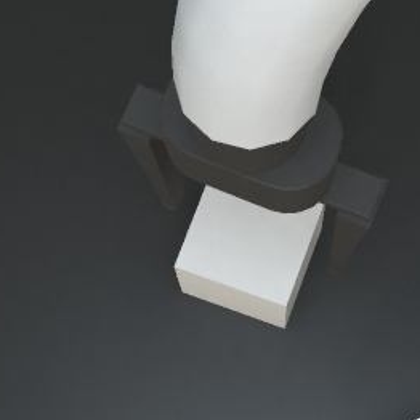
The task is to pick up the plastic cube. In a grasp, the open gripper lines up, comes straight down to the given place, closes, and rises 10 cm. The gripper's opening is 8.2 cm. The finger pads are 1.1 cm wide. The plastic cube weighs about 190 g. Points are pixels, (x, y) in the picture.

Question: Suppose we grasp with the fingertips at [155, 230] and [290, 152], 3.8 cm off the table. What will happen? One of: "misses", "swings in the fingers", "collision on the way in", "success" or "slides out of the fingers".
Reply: slides out of the fingers
